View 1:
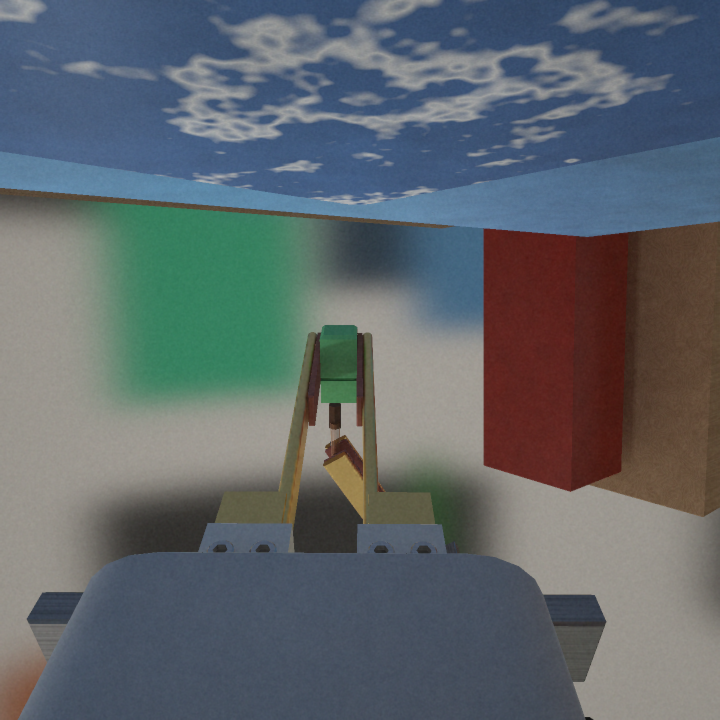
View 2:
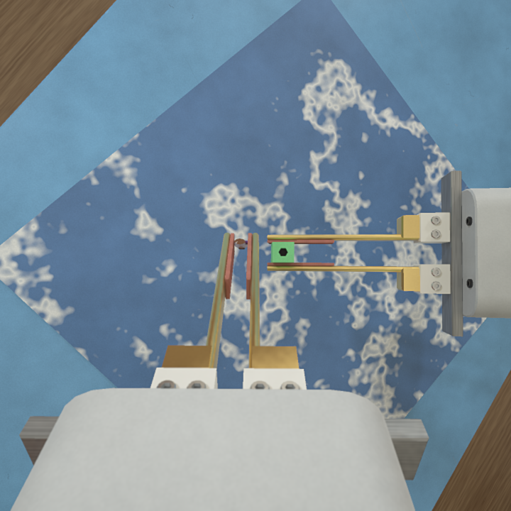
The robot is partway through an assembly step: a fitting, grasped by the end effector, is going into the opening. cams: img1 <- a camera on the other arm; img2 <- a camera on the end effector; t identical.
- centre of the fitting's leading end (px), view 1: [334, 404]
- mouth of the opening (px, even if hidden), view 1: [339, 394]
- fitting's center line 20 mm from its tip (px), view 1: [335, 447]
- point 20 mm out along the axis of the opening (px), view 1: [340, 444]
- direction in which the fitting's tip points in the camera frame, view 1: [0.01, -0.93, -0.37]
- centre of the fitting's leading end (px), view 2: [241, 245]
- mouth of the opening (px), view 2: [283, 252]
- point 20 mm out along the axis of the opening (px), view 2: [285, 250]
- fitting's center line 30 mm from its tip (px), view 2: [239, 241]
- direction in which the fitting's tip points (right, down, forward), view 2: [0.00, 0.03, 1.00]
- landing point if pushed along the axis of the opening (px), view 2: [242, 246]
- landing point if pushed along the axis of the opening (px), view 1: [334, 368]

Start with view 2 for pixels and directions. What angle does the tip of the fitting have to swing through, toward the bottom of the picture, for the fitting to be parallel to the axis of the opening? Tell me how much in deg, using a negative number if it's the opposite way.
0.0

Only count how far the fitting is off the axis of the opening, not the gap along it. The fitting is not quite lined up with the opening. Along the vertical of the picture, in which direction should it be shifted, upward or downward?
Downward

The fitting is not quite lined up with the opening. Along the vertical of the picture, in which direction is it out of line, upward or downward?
Upward

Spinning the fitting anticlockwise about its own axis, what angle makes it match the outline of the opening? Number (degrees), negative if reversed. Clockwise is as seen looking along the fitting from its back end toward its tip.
0.0

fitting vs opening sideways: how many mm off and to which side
24.0 mm, left

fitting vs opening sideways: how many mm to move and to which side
24.0 mm, right
